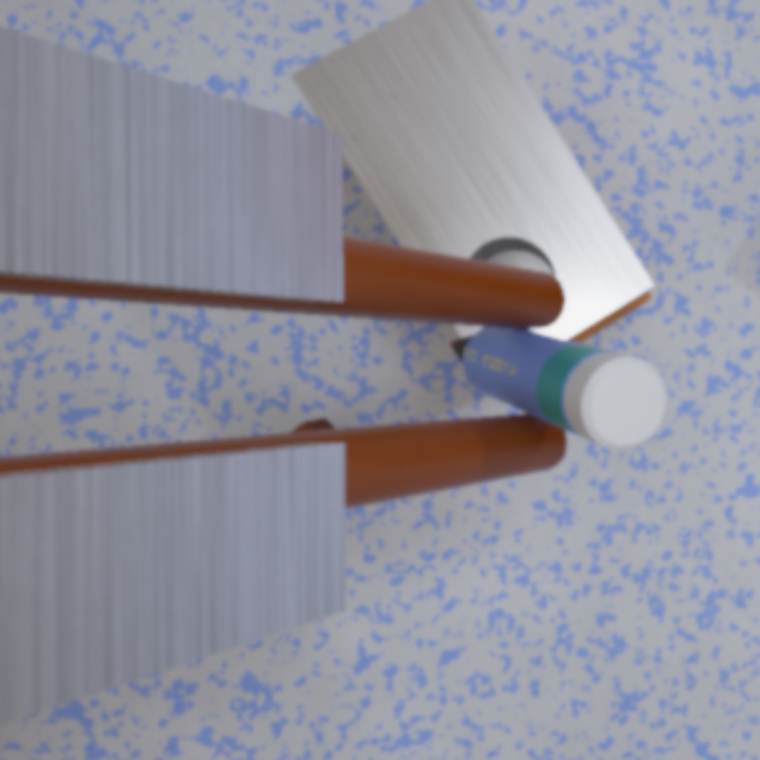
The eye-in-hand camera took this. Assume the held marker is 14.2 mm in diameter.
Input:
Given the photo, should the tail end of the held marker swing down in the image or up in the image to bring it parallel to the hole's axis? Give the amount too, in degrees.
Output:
7° up
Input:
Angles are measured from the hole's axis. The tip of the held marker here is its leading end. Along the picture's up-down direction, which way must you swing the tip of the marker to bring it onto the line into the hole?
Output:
Downward
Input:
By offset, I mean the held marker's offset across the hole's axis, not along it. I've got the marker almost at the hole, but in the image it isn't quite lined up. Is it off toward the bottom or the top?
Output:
bottom
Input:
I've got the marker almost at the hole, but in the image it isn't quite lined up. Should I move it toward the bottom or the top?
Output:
top
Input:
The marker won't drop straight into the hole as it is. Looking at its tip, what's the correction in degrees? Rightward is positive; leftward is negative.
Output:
+23°
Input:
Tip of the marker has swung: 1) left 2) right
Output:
1
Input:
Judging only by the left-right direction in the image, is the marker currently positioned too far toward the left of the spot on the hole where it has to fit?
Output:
Yes
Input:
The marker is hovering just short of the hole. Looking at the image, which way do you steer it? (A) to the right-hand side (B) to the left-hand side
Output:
A
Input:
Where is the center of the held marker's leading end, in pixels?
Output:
(452, 344)
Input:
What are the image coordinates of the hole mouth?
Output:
(510, 282)
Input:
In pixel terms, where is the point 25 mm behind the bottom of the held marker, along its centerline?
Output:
(492, 357)
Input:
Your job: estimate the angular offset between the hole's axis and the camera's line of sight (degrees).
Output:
5
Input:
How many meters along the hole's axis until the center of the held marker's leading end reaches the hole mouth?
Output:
Unclear from nearly end-on: about 0.000 to 0.021 m. A side view would help.
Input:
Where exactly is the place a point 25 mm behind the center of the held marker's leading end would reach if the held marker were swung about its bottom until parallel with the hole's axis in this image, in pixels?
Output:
(439, 340)
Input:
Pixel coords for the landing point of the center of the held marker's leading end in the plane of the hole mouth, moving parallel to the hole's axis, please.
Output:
(453, 344)
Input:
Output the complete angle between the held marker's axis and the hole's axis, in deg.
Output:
24
